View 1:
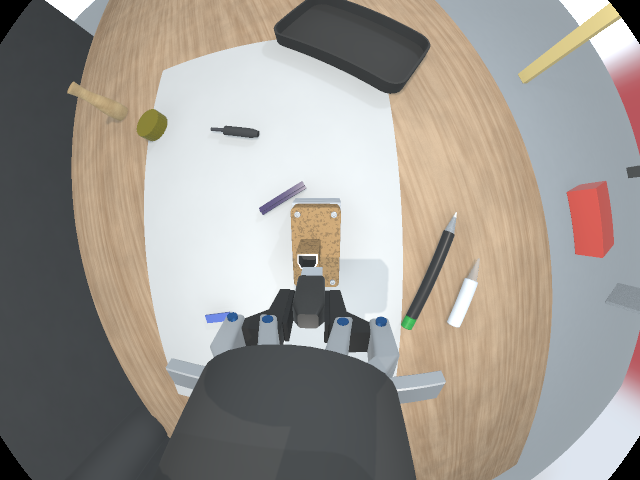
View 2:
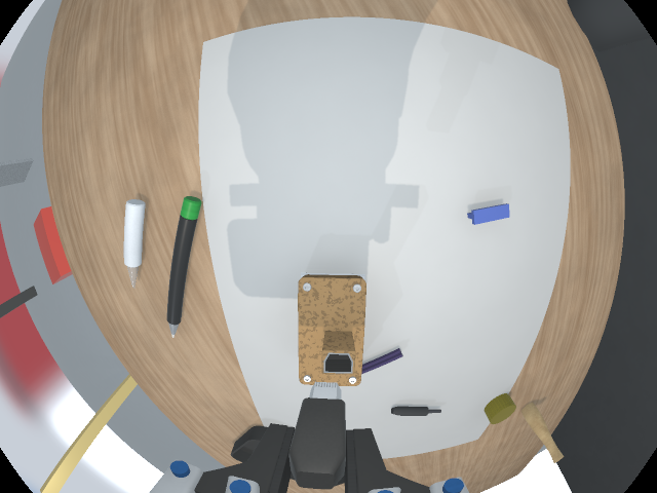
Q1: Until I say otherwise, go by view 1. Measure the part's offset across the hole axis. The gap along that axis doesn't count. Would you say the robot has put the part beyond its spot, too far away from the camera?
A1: No
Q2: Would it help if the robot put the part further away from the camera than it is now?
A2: Yes
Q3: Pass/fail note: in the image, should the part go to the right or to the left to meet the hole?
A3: To the left
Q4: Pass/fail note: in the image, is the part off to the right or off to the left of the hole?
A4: Off to the right
